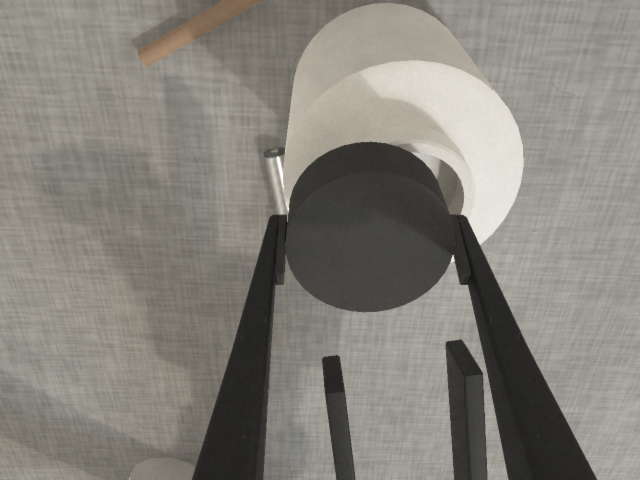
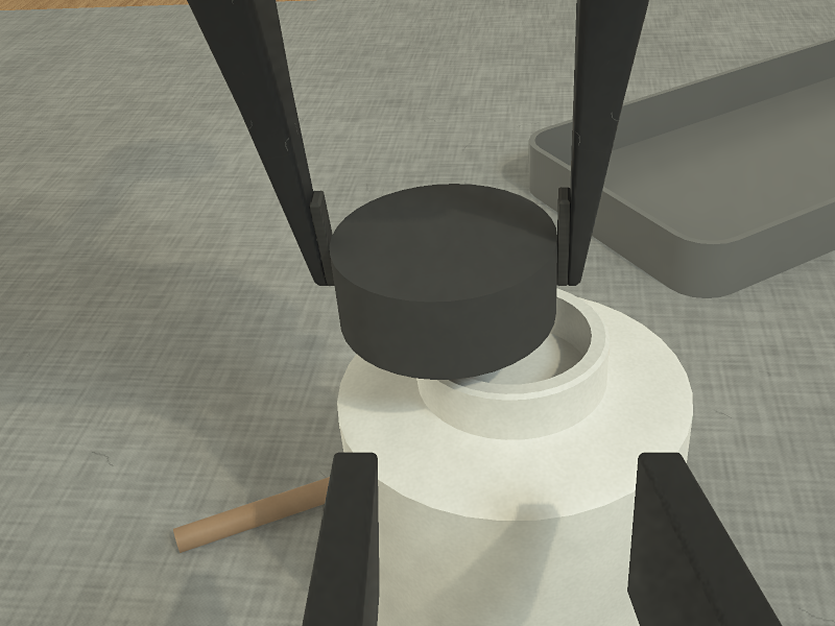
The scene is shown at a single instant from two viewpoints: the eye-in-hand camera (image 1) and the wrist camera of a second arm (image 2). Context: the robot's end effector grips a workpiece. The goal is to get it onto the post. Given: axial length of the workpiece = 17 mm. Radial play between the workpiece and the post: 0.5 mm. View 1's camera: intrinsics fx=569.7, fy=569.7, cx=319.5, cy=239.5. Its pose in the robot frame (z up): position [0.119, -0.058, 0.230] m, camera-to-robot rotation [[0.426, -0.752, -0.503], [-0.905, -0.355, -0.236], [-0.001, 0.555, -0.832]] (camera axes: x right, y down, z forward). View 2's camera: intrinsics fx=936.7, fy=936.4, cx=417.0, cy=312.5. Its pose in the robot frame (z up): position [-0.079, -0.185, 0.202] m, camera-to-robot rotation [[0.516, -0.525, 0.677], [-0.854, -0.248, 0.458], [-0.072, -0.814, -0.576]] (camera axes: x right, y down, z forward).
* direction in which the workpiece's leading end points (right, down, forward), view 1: [0.00, -0.55, 0.83]
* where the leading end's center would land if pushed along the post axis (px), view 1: [364, 203]
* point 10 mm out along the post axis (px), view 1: [412, 222]
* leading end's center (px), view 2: [447, 312]
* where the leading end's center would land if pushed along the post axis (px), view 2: [448, 332]
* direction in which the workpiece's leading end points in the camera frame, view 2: [0.07, 0.81, 0.58]
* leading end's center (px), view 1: [365, 212]
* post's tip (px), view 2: [510, 333]
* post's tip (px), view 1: [407, 203]

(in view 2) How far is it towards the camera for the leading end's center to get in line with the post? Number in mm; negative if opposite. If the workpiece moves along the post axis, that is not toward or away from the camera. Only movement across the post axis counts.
1.0

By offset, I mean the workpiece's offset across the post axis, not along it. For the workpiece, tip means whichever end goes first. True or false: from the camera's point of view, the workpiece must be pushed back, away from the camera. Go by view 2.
False
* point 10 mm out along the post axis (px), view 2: [509, 292]
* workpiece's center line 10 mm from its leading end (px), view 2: [444, 269]
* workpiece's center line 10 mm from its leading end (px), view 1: [367, 232]

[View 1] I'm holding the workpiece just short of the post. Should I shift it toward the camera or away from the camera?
I should shift it away from the camera.

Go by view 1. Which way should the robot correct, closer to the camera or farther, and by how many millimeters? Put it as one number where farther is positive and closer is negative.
+2.9 mm
